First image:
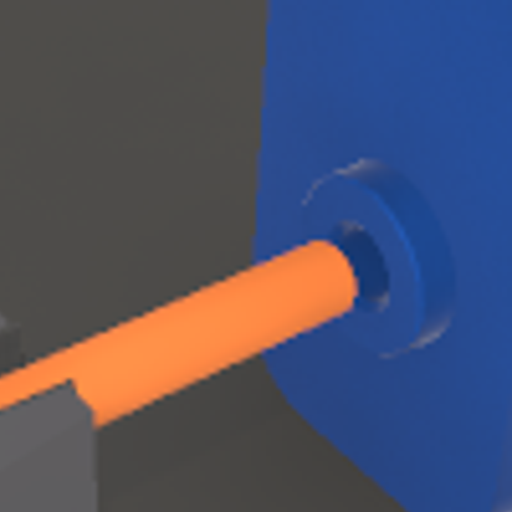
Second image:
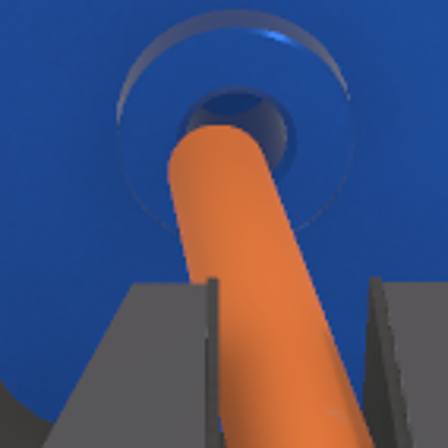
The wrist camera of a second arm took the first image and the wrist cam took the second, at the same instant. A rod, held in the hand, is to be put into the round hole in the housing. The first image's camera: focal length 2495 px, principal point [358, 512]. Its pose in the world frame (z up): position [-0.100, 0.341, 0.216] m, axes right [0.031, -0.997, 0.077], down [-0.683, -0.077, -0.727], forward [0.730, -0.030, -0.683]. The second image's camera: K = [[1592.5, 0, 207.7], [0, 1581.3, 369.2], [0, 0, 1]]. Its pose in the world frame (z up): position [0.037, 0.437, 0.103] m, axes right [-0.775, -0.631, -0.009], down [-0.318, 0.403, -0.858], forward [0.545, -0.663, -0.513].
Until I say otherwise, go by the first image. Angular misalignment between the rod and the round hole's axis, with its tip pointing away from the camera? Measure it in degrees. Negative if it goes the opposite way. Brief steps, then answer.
Tip at [336, 273]
30 mm back along its center line: [124, 368]
If it were straight, that would be at [111, 371]
The difference has a component of 11.6 px towards the camera
At about 4.3 px/mm, that's 11.6 / 4.3 = 2.7 mm
Its back end leans asin(2.7 / 30) = 5° that way, so its tip points away from the camera
Answer: 5

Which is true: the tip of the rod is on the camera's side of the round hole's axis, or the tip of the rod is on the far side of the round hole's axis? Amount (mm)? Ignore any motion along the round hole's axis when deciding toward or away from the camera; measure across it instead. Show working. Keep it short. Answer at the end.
The first image: tip at [336, 273], round hole at [358, 267]
The second image: tip at [215, 166], round hole at [236, 143]
Let g be the gap along the axis, d the offset away from the first image's camera, and s the offset downward in the first image
s ≈ -0.4 mm
In the first image it looks 2.6 mm out along the axis: 0.84 g + 0.54 d = 2.6
In the second image it looks -2.1 mm across the axis (right is positive): -0.77 d + 0.64 s = -2.1
Solving: g = 1.6 mm, d = 2.4 mm
Answer: far side, 2.4 mm
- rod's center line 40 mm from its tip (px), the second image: [277, 376]
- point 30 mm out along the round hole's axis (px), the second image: [255, 305]
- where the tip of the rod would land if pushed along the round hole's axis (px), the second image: [214, 159]
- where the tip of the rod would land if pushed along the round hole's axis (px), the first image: [346, 269]

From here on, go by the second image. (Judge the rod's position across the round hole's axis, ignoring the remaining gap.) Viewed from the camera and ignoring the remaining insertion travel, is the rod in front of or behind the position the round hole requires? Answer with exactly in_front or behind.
behind

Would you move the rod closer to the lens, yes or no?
Yes
